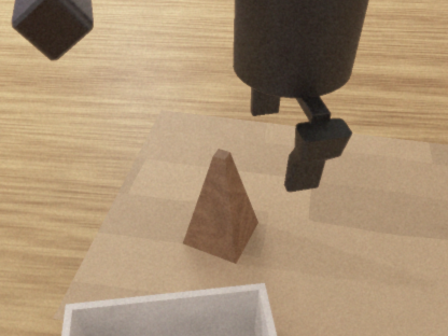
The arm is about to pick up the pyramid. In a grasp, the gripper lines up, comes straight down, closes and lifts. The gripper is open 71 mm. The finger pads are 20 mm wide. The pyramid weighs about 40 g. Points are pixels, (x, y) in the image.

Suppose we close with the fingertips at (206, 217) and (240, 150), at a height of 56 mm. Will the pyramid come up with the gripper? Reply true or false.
true
